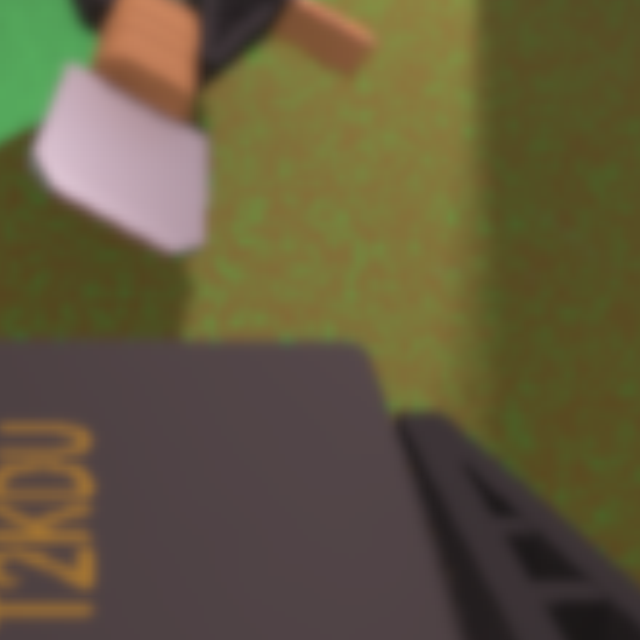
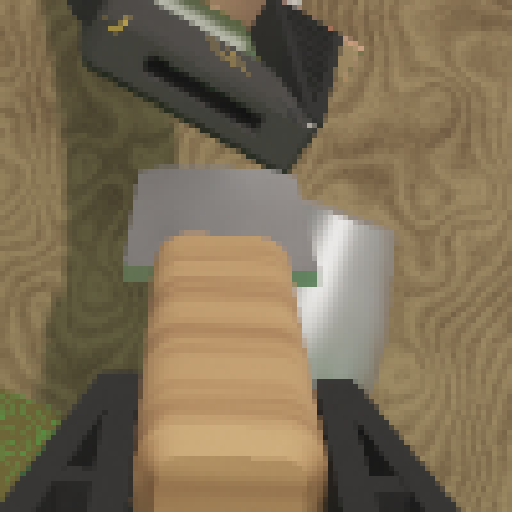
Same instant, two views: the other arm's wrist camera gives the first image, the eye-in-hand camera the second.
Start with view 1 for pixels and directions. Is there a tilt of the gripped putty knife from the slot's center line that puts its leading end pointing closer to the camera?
Yes
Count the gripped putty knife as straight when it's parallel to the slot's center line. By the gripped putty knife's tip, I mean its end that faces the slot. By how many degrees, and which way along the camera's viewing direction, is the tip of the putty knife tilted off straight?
2° toward the camera
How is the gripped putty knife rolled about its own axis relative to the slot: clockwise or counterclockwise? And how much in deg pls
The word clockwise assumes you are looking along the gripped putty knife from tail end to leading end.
Counterclockwise, 28°
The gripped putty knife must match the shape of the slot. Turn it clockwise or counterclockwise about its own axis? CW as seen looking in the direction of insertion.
Clockwise
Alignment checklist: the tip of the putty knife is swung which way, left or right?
left
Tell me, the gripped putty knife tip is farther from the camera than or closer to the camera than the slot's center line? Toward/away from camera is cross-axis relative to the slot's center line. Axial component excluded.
Farther
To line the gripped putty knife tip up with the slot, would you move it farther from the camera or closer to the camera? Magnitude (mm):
Closer, 2.9 mm
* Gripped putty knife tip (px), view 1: x=112, y=222
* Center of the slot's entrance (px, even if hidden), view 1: x=108, y=390
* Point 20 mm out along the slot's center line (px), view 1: x=104, y=311
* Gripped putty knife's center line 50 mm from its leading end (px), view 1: x=132, y=123
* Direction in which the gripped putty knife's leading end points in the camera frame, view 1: [-0.08, 0.37, -0.92]
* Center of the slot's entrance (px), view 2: x=203, y=95
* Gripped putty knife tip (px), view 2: x=216, y=170
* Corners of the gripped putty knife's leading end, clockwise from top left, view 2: x=164, y=165, x=268, y=169, x=268, y=175, x=164, y=171
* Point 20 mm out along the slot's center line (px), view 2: x=213, y=115
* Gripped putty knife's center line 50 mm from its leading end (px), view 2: x=220, y=252
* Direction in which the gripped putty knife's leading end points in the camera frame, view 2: [0.00, -0.31, 0.95]
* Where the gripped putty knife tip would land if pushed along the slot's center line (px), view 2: x=189, y=103
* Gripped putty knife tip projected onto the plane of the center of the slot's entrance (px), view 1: x=124, y=417
